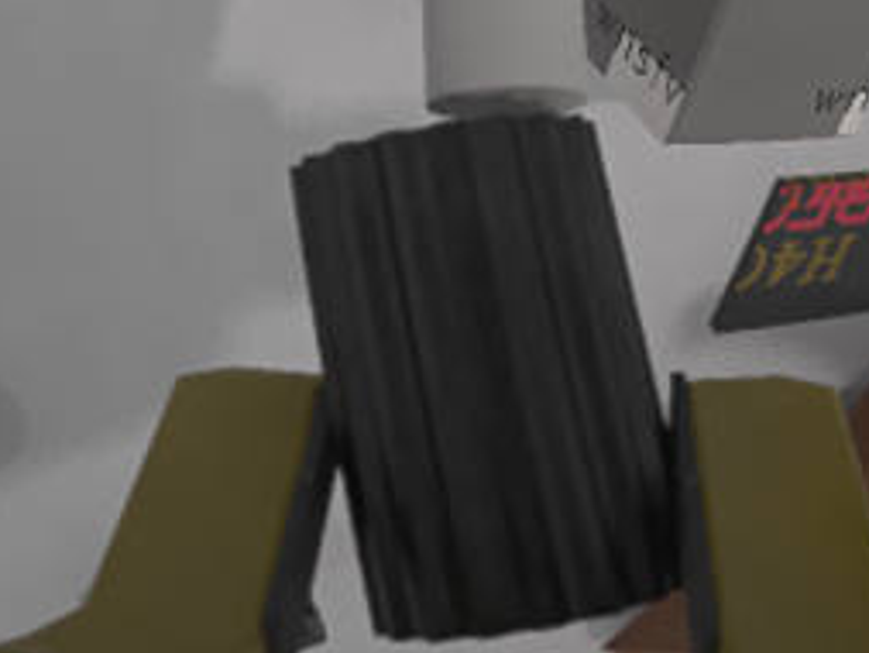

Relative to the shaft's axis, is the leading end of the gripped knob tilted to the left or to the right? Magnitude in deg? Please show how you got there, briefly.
Leading end at (442, 152)
20 mm back along its center line: (523, 541)
If it were straight, that would be at (464, 547)
The difference has a component of 59.6 px to the right
At about 22.09 px/mm, that's 59.6 / 22.09 = 2.7 mm
Its rear end leans asin(2.7 / 20) = 8° that way, so its leading end points to the left
So: 8° left
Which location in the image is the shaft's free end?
(507, 104)
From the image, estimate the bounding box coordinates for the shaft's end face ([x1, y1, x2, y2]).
[425, 86, 589, 121]
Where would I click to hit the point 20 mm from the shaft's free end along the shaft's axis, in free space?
(534, 498)
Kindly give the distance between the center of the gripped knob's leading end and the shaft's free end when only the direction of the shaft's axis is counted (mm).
2.3
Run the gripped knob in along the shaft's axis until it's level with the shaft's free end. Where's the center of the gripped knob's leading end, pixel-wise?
(440, 108)
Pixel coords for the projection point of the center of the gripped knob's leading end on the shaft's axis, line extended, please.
(510, 149)
